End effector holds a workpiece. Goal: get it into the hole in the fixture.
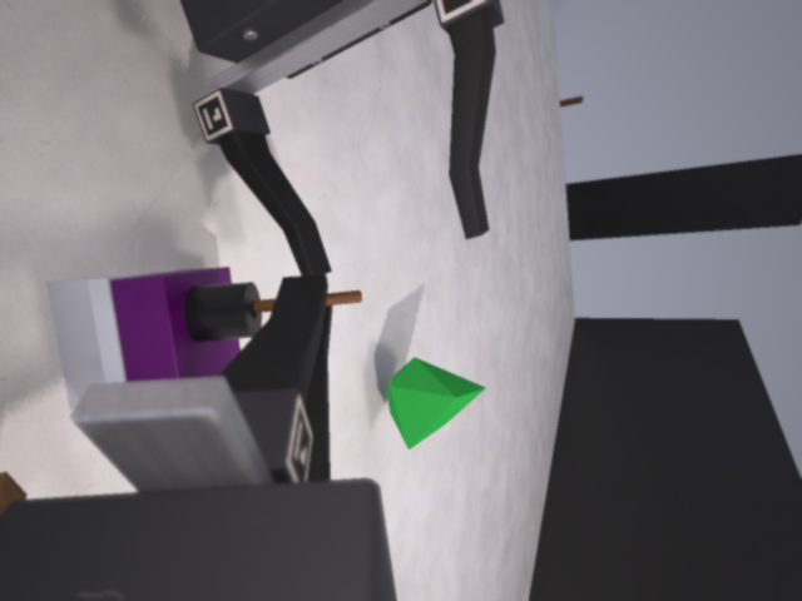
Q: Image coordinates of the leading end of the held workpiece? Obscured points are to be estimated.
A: [253, 307]
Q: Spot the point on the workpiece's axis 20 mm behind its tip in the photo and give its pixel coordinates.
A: [309, 301]
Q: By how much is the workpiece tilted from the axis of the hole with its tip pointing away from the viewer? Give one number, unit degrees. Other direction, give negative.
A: -1
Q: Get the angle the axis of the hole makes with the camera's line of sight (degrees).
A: 73
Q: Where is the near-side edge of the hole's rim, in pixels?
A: [251, 309]
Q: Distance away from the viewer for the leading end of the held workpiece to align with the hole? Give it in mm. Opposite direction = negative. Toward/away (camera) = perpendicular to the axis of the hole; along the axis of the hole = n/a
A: 1.1
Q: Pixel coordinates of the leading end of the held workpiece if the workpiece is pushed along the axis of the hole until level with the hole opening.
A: [252, 307]
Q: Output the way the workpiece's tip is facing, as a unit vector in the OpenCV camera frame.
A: [-0.99, 0.10, -0.06]
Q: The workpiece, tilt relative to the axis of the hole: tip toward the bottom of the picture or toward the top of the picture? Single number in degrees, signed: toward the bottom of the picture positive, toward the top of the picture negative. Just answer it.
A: 1
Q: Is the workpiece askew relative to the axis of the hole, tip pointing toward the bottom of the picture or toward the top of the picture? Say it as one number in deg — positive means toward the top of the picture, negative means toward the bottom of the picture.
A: -1
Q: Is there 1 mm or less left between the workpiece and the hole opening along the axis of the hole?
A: Yes
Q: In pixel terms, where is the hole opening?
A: [253, 309]
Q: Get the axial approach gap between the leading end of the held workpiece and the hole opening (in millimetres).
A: 0.2
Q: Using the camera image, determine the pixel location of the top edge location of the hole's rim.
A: [253, 301]
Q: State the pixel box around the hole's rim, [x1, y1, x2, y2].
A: [251, 301, 256, 317]
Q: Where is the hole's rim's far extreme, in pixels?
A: [256, 309]
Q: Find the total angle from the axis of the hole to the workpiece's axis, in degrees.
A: 2
